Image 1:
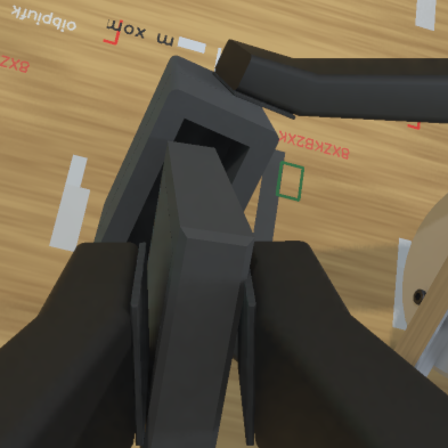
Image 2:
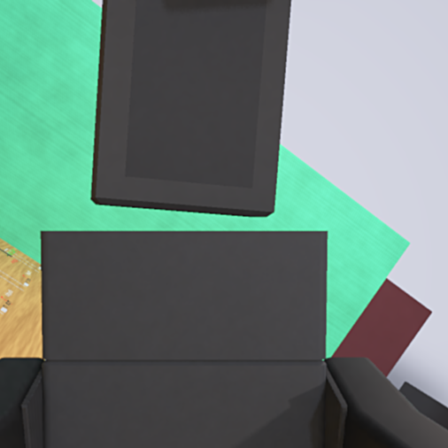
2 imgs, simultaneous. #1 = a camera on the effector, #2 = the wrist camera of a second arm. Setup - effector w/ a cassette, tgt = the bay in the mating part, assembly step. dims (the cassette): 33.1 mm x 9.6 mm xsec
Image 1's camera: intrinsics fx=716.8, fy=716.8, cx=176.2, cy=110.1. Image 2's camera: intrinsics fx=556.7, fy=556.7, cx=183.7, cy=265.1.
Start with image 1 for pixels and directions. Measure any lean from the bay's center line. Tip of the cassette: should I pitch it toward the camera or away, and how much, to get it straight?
Toward, 3°
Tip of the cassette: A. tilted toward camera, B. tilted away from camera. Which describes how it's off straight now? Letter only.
B
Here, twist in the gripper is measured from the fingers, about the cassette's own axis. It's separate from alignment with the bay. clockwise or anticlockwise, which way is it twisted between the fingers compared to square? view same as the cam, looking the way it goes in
clockwise
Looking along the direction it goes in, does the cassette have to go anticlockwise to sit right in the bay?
No
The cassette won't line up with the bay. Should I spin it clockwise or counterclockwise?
Spin it 15° clockwise.
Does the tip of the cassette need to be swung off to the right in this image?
Yes.
